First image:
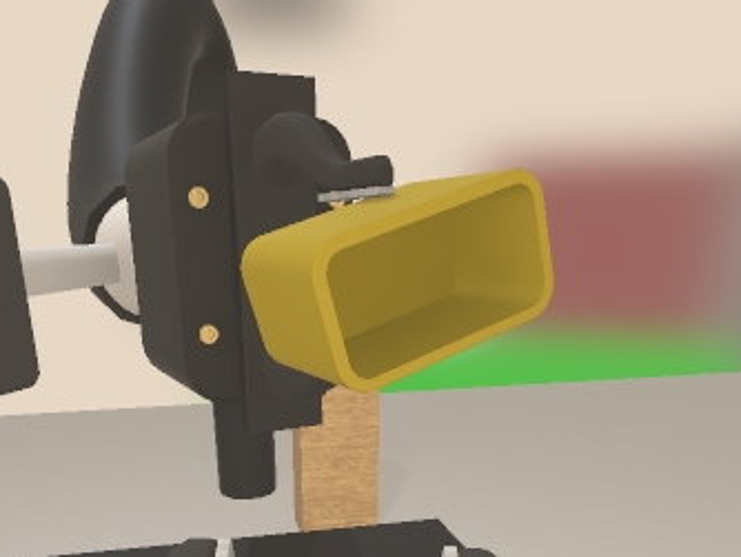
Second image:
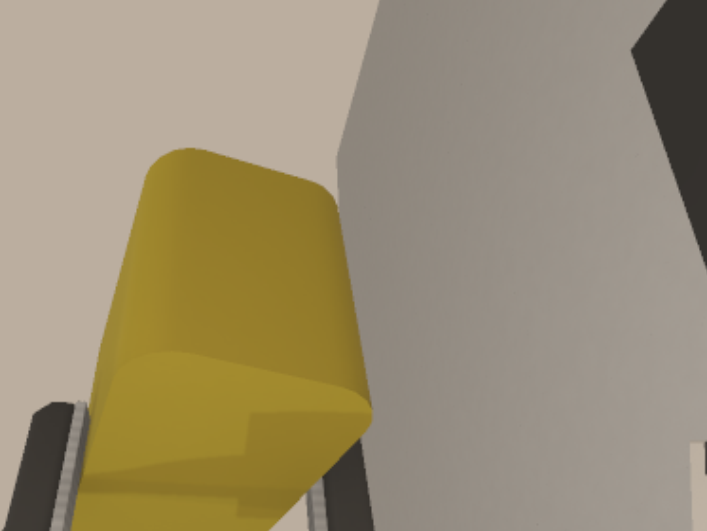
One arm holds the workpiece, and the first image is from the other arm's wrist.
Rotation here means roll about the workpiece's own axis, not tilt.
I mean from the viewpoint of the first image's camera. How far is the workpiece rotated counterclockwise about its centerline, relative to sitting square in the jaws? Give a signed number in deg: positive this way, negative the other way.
16
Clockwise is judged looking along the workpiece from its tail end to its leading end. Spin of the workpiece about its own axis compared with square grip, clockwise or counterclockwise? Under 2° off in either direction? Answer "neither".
clockwise
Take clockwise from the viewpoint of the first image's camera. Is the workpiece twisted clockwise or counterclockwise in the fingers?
counterclockwise
